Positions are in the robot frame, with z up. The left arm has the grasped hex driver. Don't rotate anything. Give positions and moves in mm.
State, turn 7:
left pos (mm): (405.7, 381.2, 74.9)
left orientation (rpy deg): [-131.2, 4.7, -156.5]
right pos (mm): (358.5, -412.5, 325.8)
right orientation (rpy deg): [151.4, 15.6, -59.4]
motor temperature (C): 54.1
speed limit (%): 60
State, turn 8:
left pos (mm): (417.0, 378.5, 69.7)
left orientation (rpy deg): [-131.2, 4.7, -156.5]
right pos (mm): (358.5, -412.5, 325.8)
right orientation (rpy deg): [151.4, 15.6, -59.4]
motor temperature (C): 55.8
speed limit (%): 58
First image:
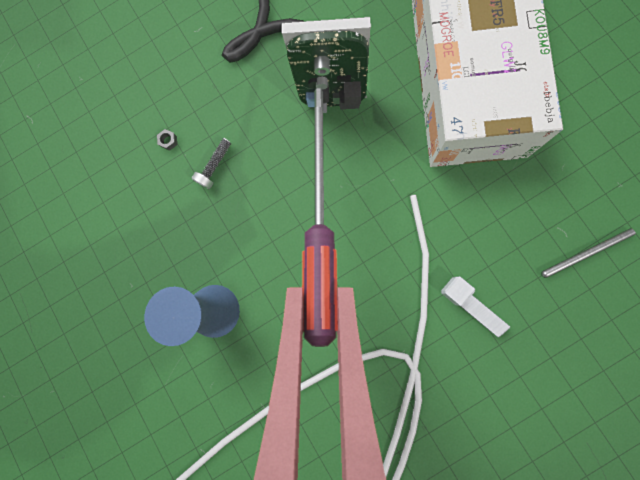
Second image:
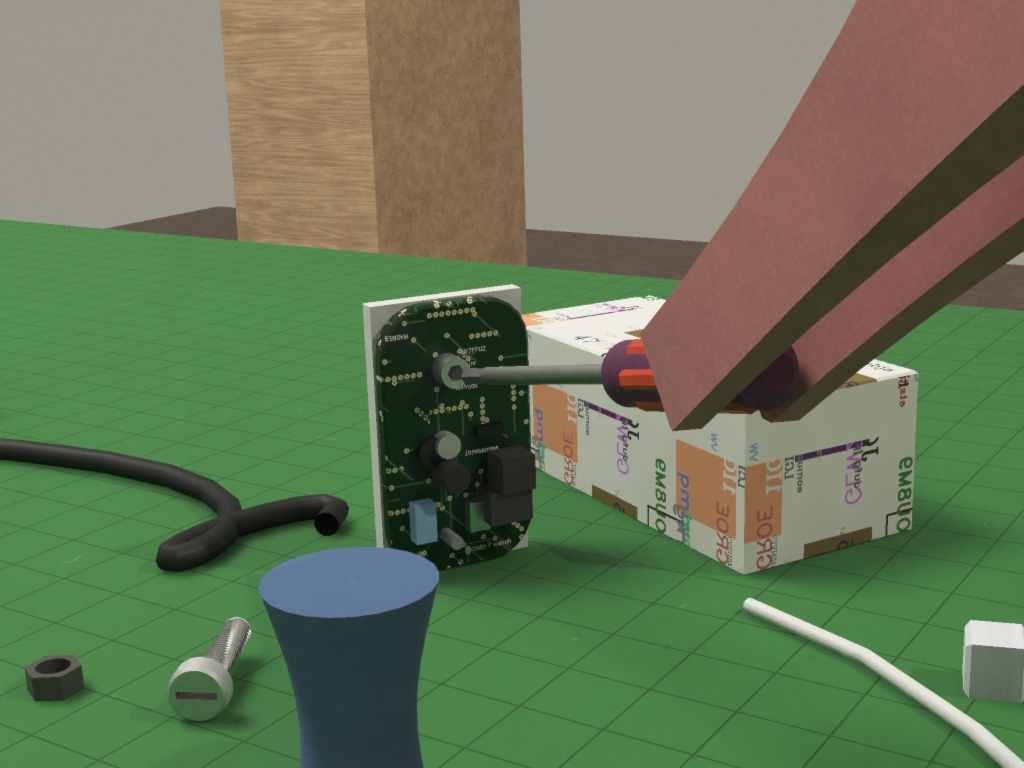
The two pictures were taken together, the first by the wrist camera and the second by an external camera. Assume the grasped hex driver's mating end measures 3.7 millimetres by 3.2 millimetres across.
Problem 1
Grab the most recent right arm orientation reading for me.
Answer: [151.4, 15.6, -59.4]
